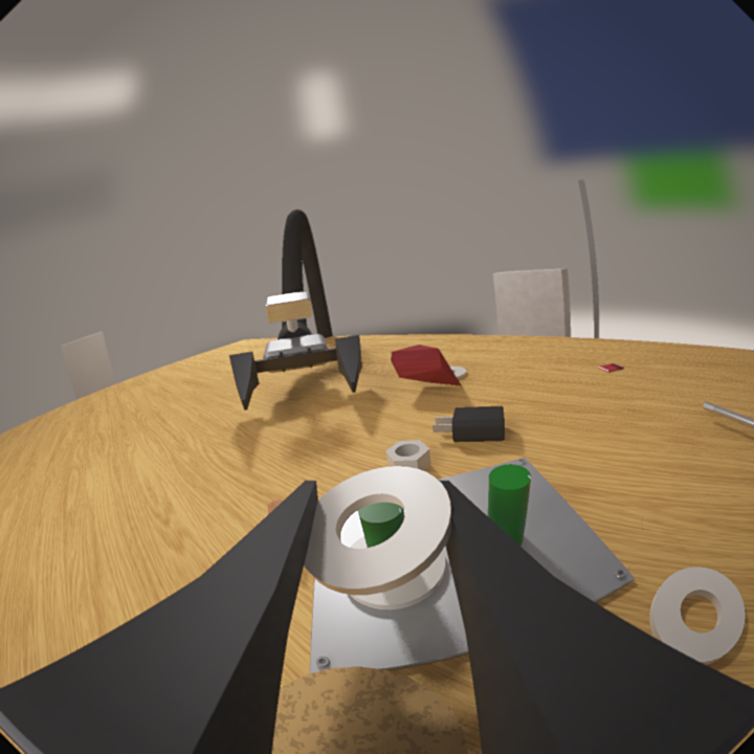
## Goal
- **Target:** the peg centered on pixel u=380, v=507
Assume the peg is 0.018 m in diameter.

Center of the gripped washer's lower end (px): [374, 527]
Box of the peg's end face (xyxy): [357, 493, 403, 522]
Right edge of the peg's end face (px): [402, 502]
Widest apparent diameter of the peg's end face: 46 px
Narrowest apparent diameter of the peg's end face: 29 px
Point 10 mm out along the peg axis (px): [375, 487]
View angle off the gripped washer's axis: 45°
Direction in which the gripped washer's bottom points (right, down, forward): [0.33, 0.88, 0.35]
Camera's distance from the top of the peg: 12.8 cm
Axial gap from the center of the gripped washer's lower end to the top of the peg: 13.2 mm
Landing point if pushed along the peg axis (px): [381, 555]

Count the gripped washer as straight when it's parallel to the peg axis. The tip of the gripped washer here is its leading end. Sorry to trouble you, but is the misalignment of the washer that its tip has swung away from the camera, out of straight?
Yes

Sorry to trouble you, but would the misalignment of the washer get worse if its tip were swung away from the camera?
Yes

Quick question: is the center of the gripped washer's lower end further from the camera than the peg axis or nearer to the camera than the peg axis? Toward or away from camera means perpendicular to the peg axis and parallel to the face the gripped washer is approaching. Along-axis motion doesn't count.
Nearer

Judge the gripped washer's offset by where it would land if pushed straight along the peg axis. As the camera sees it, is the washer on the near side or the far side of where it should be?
the near side

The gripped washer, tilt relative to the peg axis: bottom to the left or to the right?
Right
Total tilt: 11°
